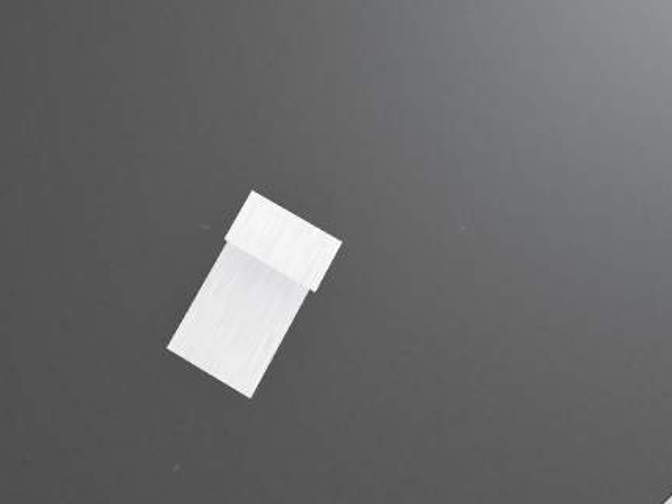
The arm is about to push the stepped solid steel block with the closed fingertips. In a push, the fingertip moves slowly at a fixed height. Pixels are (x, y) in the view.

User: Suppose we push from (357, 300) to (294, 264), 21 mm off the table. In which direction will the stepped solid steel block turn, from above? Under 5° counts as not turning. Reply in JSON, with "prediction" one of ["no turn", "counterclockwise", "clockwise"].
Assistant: {"prediction": "counterclockwise"}
